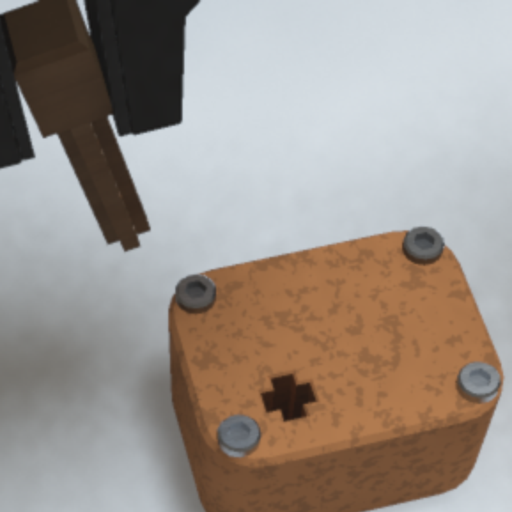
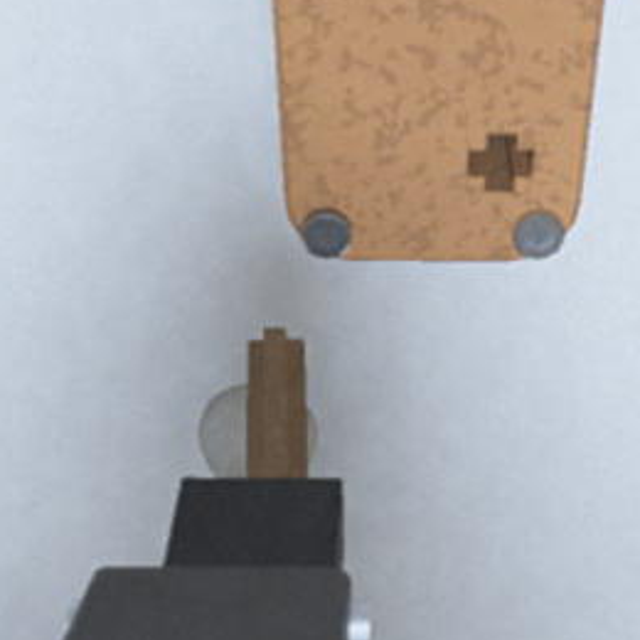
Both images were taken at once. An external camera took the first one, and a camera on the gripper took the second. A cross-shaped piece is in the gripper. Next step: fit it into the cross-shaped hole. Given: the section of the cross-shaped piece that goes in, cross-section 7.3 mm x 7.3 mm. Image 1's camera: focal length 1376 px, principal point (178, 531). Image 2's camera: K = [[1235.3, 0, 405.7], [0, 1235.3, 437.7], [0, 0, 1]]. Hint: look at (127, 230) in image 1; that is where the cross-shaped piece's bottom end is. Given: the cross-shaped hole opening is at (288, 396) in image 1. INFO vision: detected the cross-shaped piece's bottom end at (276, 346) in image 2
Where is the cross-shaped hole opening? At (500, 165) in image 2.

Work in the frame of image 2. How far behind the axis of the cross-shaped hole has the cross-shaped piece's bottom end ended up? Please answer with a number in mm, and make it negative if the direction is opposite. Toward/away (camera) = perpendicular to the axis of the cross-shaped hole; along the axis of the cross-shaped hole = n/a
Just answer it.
20
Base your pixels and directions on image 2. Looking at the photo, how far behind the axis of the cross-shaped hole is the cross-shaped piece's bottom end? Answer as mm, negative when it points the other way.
20
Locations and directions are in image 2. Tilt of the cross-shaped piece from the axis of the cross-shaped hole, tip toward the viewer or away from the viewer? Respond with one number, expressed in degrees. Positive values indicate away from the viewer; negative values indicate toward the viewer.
-11
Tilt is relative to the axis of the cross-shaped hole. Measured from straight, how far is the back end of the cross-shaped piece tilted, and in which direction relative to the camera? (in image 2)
11°, away from the camera
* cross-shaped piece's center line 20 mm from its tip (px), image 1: (96, 158)
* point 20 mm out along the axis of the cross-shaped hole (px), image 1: (295, 324)
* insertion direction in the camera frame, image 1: [0.02, 0.44, 0.90]
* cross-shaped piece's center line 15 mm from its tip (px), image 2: (277, 437)
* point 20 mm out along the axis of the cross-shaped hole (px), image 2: (511, 250)
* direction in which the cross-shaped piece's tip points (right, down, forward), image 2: [-0.07, -0.79, 0.61]
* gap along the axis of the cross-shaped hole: 13 mm
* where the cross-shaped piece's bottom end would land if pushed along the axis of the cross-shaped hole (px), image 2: (283, 290)
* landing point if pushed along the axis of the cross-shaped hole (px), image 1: (131, 279)
